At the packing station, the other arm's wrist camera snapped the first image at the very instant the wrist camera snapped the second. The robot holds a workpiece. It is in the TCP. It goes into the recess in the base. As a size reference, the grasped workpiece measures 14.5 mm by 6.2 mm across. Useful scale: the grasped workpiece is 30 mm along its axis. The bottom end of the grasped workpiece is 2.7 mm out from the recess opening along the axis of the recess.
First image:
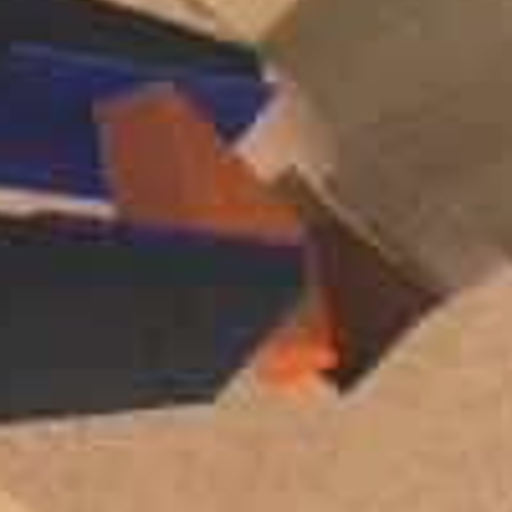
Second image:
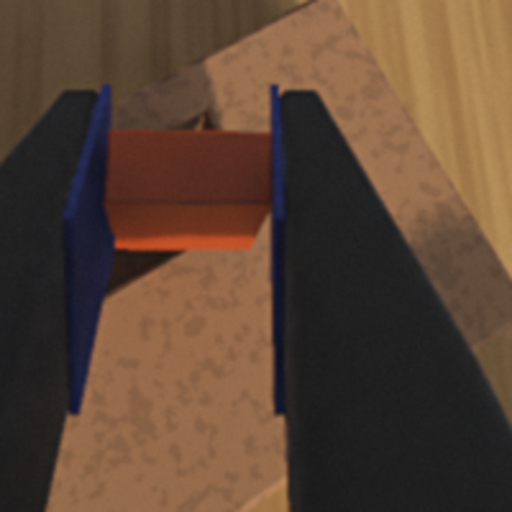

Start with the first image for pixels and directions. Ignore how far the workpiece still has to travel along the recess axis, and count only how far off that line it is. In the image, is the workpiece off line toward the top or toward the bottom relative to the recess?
Toward the bottom
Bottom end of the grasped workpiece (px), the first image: (287, 306)
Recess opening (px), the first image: (317, 273)
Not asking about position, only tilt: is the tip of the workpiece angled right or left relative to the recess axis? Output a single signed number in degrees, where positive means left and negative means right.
-2
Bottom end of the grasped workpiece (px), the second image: (183, 219)
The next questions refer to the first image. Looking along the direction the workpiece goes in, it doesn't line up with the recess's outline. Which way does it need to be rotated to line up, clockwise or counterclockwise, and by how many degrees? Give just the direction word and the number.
counterclockwise 30
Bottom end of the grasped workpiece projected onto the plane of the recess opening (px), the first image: (298, 317)
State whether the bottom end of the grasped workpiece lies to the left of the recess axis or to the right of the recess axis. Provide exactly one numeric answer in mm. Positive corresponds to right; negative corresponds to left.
-1.0
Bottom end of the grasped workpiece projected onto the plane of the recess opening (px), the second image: (182, 223)
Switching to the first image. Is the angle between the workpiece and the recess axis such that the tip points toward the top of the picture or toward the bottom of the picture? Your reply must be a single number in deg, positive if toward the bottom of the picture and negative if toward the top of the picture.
1
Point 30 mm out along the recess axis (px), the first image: (190, 137)
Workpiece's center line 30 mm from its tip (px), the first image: (144, 165)
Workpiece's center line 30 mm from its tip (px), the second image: (190, 167)
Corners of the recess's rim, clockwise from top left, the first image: (189, 259), (289, 160), (446, 288), (345, 390)
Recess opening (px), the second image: (153, 200)
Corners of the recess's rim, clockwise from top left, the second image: (46, 197), (206, 109), (257, 203), (94, 299)
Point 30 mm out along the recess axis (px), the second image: (160, 135)
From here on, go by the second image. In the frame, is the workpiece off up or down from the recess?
down
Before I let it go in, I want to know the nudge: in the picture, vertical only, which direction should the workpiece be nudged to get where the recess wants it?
Up
